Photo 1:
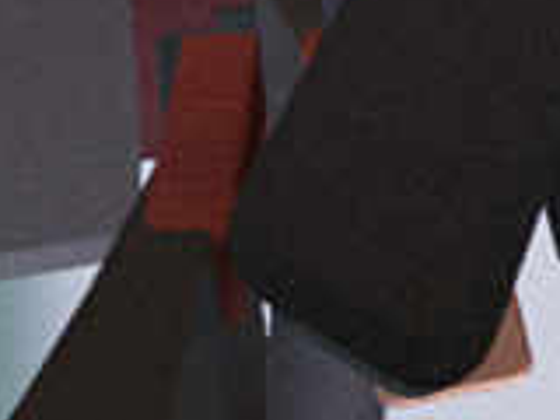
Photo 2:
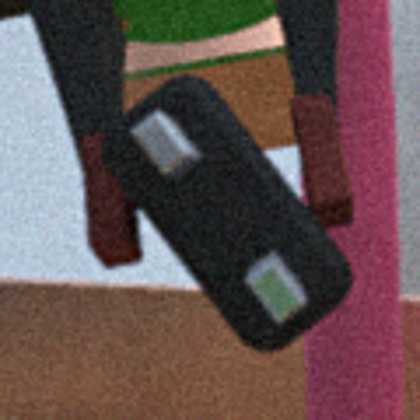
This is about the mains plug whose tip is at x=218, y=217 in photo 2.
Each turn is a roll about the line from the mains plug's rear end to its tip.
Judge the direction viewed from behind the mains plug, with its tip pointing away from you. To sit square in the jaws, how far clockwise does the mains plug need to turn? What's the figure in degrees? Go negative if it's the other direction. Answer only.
-27.3
